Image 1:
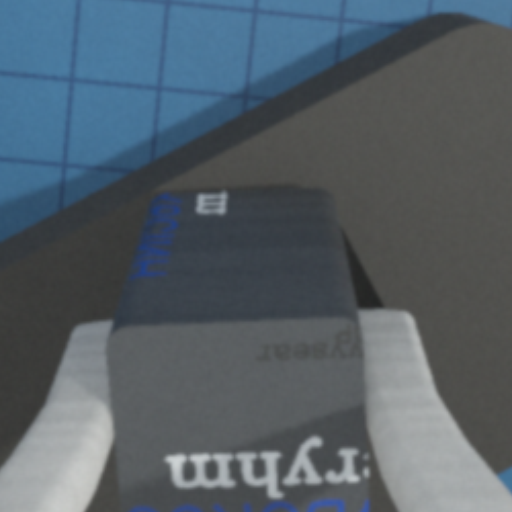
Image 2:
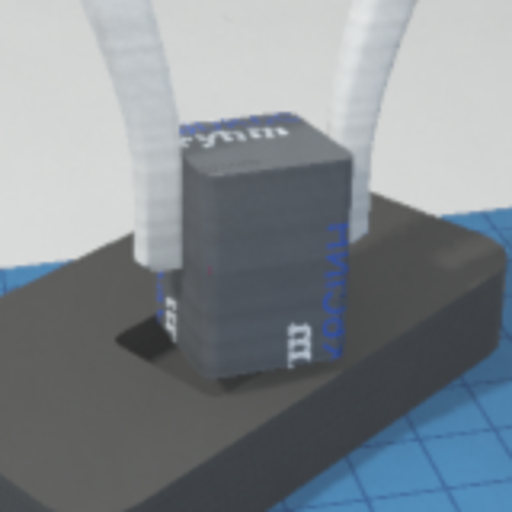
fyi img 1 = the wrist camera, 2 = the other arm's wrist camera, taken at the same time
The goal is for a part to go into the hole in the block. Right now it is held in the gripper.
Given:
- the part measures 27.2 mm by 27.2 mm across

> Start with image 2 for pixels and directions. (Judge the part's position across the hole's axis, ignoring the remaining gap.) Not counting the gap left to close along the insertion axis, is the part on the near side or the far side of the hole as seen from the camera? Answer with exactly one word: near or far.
near
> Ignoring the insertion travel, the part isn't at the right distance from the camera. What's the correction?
Move it farther from the camera.
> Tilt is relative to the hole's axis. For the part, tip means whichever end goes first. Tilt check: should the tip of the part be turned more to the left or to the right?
right
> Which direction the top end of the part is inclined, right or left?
It is inclined to the right.
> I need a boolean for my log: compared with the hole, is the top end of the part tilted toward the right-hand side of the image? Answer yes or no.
yes
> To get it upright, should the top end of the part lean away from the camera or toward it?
toward
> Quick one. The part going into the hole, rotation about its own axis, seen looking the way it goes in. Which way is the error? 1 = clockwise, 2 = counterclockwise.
1
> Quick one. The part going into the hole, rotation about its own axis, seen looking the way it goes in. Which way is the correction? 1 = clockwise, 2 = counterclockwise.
2
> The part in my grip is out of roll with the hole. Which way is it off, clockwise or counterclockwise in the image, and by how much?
Clockwise, by 25°.
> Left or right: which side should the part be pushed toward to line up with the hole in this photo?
left
